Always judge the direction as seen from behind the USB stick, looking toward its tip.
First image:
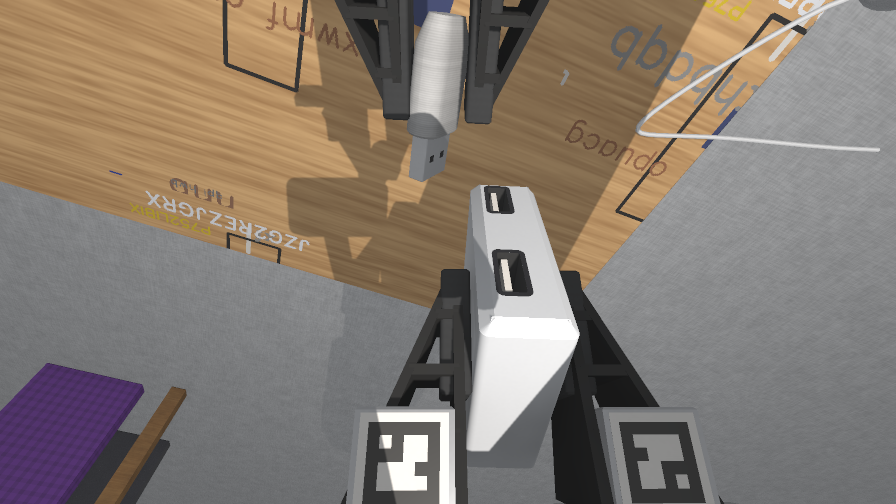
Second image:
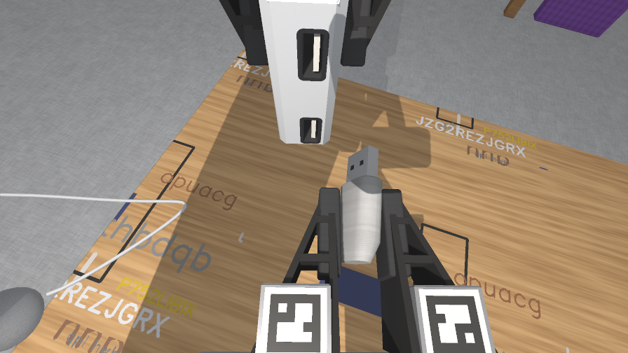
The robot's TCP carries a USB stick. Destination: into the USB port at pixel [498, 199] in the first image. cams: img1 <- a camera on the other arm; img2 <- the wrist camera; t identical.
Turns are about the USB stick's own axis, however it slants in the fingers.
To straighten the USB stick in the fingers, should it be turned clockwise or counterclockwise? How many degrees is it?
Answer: 28° counterclockwise
